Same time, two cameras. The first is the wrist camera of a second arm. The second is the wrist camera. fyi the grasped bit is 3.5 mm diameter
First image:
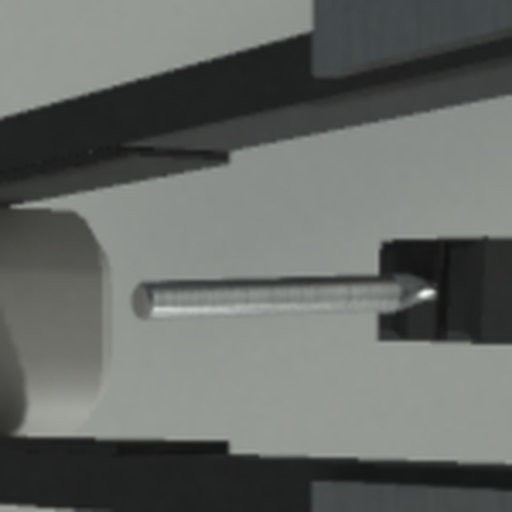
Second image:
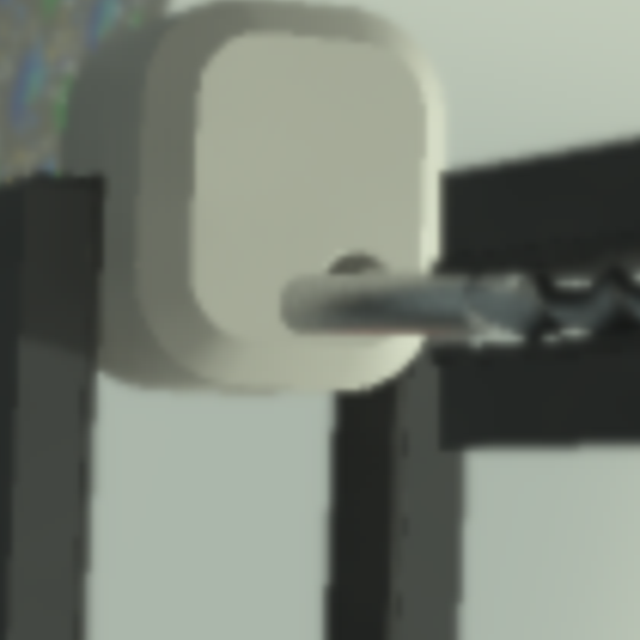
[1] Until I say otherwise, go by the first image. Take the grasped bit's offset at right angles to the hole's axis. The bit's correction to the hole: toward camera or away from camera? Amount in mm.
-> Away from camera, 1 mm.

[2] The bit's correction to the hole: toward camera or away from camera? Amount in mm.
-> Away from camera, 1 mm.

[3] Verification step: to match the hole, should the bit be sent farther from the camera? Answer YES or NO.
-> YES

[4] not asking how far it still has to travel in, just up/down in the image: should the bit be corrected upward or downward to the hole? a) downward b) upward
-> a

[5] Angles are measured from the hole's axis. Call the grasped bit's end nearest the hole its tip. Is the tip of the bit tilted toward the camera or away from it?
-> away

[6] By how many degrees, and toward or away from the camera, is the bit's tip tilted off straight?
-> 2 degrees, away from the camera.

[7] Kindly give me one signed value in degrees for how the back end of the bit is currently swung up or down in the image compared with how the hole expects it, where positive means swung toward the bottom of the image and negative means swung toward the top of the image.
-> -3°
